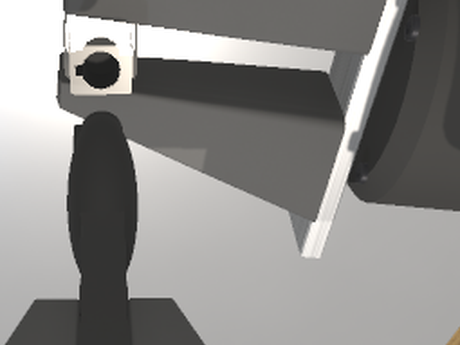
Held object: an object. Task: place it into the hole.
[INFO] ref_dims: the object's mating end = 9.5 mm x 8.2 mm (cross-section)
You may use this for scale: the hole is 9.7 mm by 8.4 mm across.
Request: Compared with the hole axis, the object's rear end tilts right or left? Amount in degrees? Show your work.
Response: Tip at x=101, y=129
50 mm back along its center line: x=103, y=288
If it were straight, that would be at x=103, y=288
The difference has a component of 0.0 px right
At about 6.43 px/mm, that's 0.0 / 6.43 = 0.0 mm
Its rear end leans asin(0.0 / 50) = 0° that way
Answer: 0°

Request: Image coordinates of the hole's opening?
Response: x=100, y=70

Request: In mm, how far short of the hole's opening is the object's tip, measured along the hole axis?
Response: 25.5 mm

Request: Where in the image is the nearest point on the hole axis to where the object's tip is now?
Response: x=101, y=129

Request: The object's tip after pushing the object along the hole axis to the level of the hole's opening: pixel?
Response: x=100, y=70
